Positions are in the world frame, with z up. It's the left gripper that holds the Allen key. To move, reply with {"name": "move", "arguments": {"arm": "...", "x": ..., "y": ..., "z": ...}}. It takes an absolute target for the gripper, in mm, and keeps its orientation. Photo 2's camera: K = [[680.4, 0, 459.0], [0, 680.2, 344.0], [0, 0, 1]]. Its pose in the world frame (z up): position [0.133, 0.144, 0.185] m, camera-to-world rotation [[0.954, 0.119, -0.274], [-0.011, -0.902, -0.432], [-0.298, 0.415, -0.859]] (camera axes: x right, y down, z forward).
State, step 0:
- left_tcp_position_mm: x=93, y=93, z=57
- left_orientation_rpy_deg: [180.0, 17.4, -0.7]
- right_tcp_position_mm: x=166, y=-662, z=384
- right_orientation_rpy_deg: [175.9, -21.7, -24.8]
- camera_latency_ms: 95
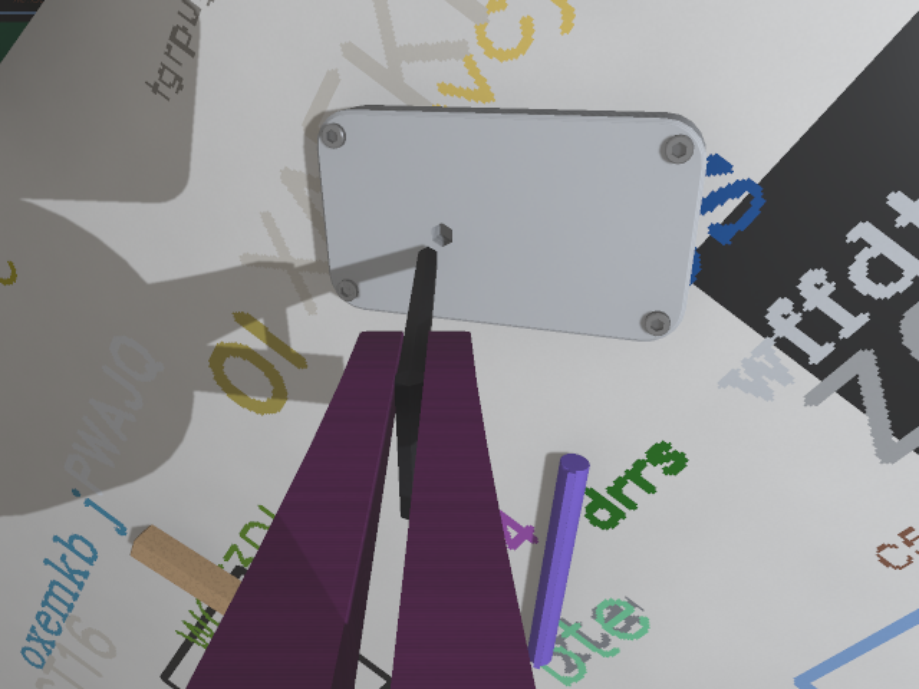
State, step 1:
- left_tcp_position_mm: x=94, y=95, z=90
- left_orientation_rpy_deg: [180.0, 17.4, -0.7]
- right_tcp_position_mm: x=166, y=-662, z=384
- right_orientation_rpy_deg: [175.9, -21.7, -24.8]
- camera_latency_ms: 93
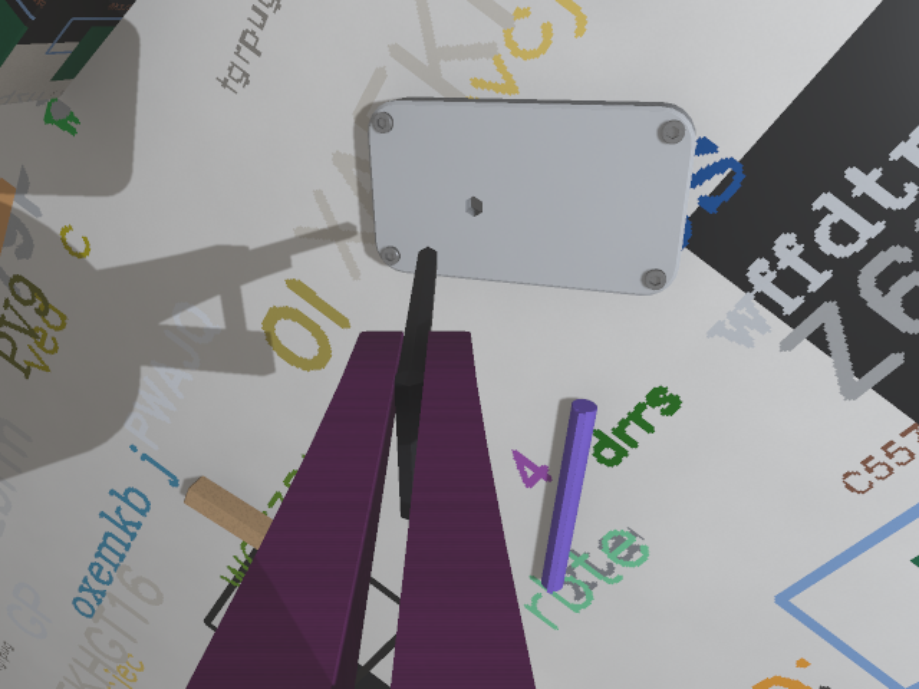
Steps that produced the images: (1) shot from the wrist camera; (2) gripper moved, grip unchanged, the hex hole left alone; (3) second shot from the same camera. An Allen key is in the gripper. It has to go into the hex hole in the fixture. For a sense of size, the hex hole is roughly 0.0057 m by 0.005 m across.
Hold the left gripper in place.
{"name": "move", "arguments": {"arm": "left", "x": 94, "y": 95, "z": 90}}
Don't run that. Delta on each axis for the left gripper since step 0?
x=1, y=2, z=33
